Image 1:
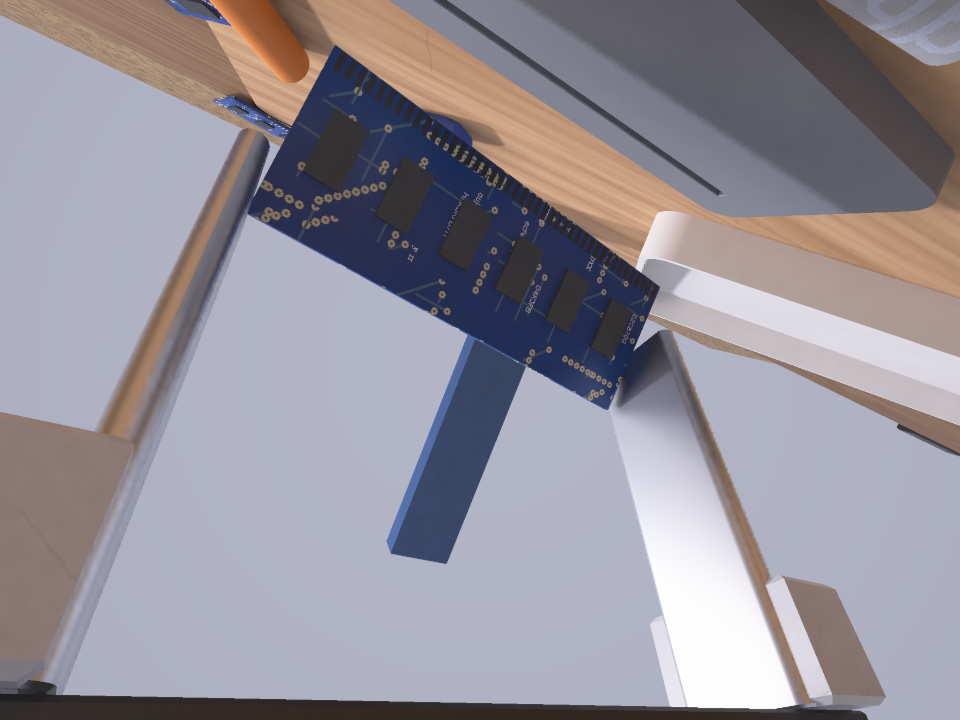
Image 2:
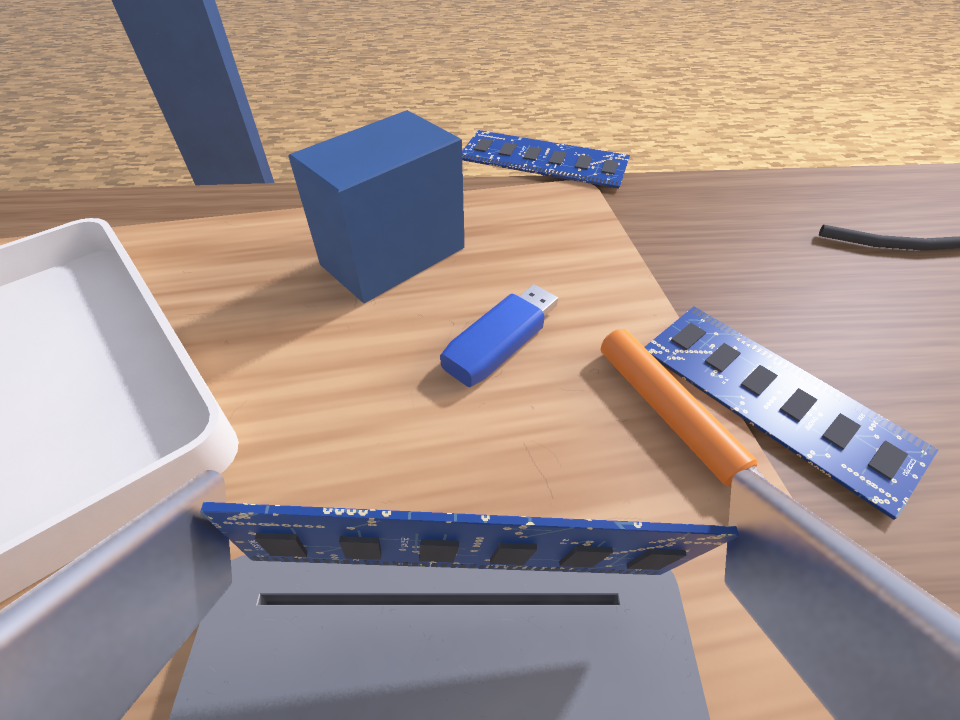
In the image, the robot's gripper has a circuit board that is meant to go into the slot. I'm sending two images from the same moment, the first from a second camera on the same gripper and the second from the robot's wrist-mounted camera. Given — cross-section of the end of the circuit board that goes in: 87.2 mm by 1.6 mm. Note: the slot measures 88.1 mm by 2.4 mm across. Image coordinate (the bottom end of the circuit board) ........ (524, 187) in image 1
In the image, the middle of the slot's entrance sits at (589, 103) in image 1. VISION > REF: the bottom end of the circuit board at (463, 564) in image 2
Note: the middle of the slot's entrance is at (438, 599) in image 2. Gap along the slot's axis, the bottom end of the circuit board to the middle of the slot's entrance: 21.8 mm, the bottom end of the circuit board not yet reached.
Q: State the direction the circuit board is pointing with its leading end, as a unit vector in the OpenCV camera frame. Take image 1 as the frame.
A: [0.41, -0.90, 0.11]
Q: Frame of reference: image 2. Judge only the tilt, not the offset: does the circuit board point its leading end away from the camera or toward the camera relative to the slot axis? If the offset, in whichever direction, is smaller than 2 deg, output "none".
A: away
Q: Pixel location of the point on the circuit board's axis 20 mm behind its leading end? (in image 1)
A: (485, 270)
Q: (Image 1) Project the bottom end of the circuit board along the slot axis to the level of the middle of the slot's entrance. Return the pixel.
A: (563, 87)
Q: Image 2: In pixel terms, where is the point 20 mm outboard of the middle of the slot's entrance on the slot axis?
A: (432, 570)
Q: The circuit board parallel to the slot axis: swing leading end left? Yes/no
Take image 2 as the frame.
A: no
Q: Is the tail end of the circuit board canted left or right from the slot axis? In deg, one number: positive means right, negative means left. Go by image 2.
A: 6
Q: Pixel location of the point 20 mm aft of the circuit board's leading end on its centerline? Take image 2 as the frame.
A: (474, 540)
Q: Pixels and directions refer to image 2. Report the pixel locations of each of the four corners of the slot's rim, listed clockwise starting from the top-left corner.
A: (265, 594), (612, 594), (613, 604), (262, 604)
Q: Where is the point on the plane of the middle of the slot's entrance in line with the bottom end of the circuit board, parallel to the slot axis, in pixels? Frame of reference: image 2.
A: (465, 596)
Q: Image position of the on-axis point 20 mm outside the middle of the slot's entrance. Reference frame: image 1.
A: (554, 193)
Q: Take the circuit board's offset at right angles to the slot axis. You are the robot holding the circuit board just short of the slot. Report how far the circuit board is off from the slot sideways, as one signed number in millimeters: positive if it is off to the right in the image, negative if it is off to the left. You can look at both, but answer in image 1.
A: -6.4 mm
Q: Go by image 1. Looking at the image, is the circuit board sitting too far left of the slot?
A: Yes
